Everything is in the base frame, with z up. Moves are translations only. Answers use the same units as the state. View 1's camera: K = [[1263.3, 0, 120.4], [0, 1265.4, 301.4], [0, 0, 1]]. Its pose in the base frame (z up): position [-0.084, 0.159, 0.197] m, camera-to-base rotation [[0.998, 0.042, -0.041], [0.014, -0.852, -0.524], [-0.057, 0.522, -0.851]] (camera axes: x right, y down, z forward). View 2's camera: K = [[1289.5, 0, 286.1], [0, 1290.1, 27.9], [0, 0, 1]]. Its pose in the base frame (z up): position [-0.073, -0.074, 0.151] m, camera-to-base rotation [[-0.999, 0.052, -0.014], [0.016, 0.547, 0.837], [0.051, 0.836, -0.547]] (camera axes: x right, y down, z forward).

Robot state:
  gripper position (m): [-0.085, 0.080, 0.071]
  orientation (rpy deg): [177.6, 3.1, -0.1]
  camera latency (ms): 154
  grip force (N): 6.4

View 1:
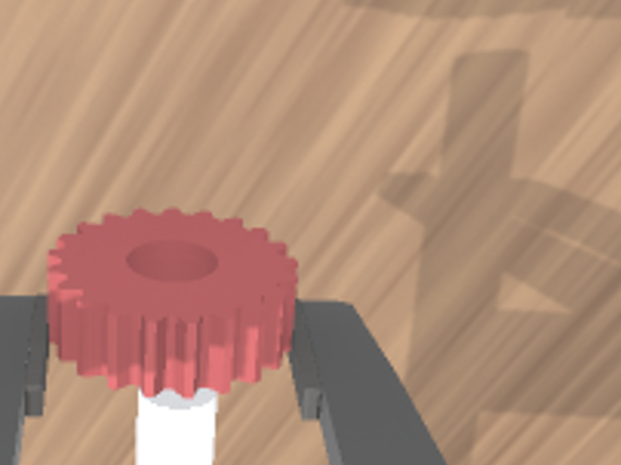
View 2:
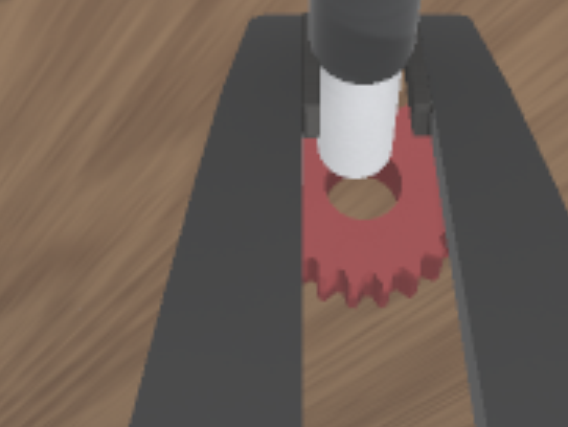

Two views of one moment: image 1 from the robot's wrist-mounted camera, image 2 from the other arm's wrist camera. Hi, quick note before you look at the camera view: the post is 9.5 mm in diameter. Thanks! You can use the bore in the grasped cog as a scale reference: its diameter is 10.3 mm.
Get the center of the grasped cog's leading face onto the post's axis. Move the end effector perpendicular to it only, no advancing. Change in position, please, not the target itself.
[0.001, 0.000, -0.002]
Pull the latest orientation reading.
[177.6, 3.1, -0.1]
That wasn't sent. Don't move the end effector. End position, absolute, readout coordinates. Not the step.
[-0.085, 0.080, 0.071]
